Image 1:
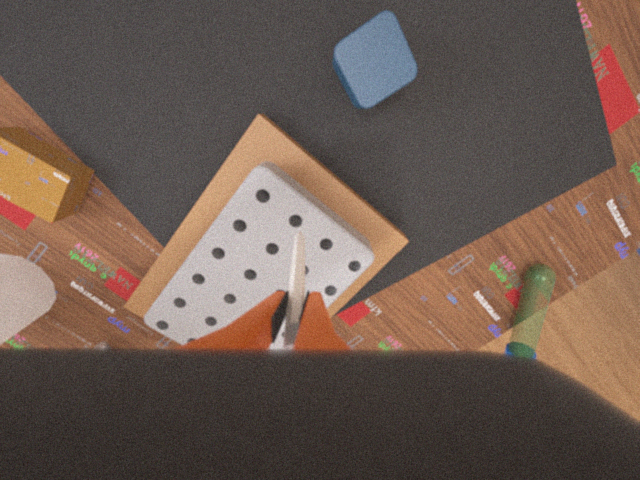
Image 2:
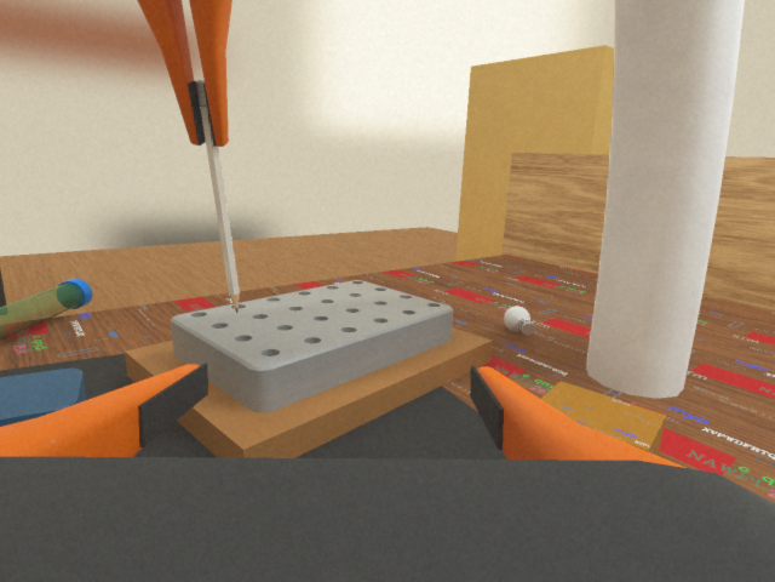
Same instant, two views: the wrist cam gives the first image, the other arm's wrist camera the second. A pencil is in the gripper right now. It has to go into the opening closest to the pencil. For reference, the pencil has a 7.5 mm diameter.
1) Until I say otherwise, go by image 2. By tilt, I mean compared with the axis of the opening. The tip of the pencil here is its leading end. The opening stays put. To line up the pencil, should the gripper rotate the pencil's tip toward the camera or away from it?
Rotate the tip 3° toward the camera.
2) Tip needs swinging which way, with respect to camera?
Toward the camera.
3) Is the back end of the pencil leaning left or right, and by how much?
Left, 5°
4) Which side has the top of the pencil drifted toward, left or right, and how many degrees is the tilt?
Left, 5°
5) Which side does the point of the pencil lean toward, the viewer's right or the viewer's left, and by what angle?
The viewer's right, 5°
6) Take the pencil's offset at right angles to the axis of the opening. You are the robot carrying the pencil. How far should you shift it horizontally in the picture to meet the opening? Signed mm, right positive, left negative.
+3.4 mm
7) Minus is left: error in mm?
-3.4 mm
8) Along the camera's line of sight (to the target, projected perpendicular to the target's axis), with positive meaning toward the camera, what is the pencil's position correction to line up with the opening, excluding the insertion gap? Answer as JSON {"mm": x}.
{"mm": 4.7}
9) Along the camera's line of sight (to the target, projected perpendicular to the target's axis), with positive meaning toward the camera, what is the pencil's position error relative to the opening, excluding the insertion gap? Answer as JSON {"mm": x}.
{"mm": -4.7}
